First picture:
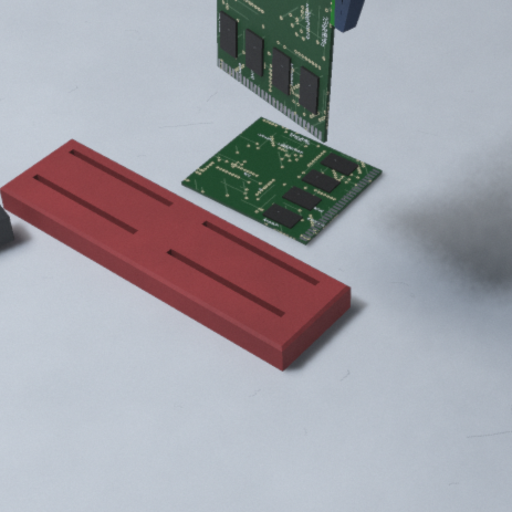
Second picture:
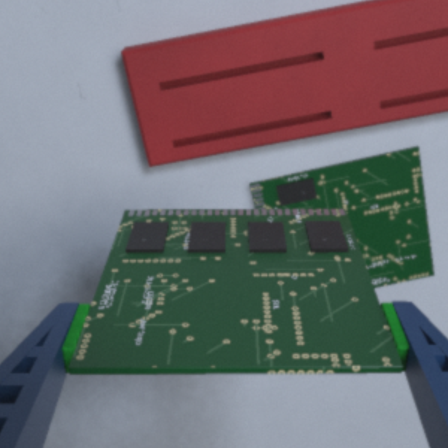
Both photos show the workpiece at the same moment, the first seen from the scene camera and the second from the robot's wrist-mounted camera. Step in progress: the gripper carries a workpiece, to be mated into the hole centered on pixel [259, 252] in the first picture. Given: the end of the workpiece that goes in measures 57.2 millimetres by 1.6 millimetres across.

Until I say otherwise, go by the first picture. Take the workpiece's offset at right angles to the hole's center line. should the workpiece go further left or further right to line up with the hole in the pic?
further left

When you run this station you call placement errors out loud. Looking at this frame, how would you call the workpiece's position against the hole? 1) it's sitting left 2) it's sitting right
2

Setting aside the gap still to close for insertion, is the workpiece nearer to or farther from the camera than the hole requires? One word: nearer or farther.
nearer

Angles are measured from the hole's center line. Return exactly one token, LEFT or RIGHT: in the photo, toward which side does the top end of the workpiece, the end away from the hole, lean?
RIGHT

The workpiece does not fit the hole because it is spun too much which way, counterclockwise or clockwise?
clockwise

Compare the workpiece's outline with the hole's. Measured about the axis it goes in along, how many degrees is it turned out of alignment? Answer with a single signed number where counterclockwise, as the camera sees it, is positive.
-10 degrees

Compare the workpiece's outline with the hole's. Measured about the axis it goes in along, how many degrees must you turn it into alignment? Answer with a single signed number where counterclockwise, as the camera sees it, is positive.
+10 degrees
